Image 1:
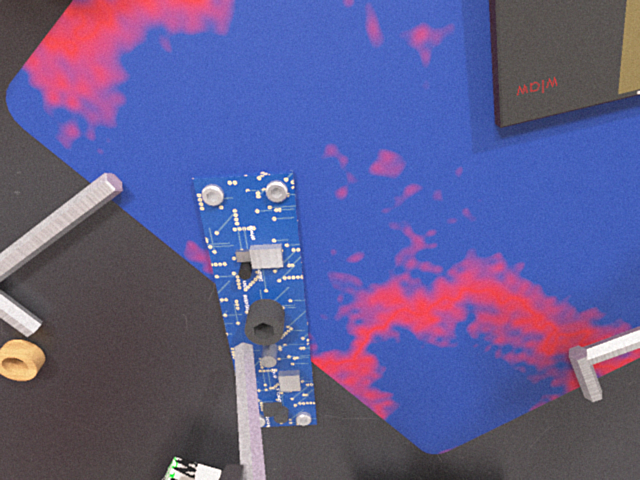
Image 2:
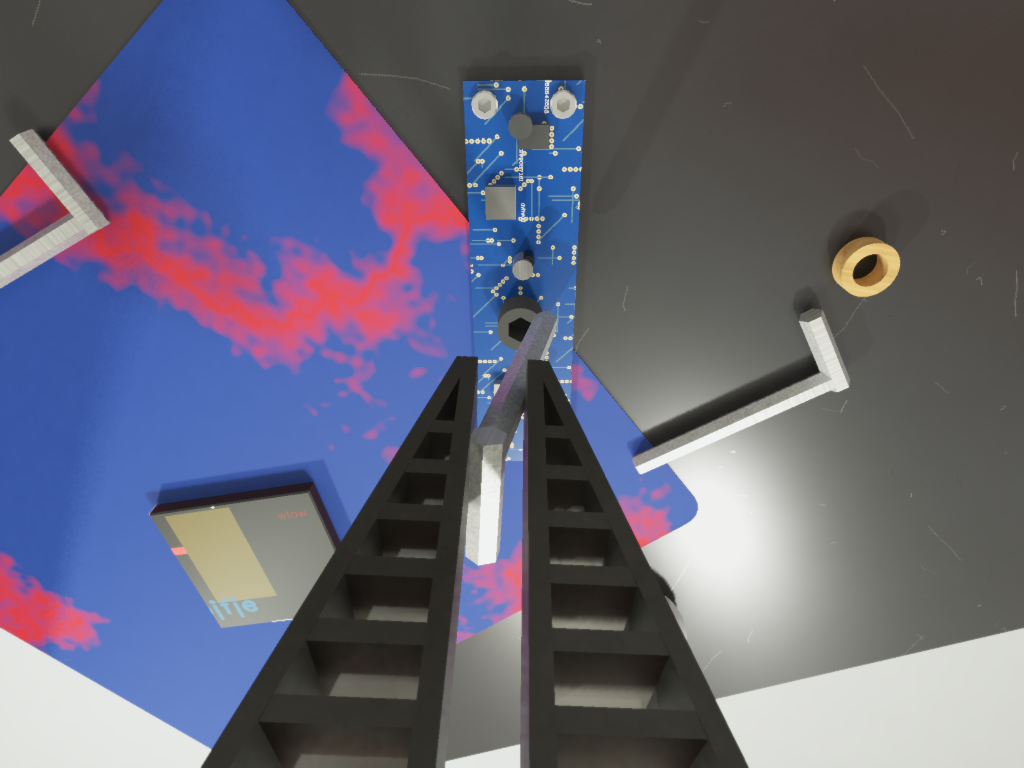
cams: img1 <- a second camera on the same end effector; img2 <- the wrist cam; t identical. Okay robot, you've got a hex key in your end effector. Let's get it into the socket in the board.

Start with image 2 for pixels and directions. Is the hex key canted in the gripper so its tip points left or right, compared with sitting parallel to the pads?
Right
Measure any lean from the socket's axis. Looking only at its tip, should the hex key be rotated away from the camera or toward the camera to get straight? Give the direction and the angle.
Toward the camera, 4°
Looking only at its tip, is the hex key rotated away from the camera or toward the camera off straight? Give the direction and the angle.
Away from the camera, 4°
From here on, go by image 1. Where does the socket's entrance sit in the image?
(263, 331)
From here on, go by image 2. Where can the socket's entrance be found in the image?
(520, 329)
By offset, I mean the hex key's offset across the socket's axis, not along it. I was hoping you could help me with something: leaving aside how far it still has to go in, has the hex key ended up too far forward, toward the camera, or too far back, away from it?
forward
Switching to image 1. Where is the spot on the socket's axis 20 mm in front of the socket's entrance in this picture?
(257, 374)
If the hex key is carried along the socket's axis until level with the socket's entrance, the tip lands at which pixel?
(245, 341)
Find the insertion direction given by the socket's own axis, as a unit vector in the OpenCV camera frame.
[-0.01, -0.51, 0.86]
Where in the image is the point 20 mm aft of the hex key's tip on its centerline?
(247, 395)
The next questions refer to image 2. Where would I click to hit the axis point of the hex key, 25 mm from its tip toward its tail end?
(530, 356)
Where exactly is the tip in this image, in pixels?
(546, 321)
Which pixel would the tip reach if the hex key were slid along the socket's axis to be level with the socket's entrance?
(545, 316)
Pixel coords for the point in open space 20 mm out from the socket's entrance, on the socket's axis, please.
(519, 361)
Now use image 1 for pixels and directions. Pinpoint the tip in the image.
(243, 348)
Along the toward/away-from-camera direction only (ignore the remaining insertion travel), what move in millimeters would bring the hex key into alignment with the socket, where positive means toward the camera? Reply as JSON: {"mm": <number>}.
{"mm": 6.2}
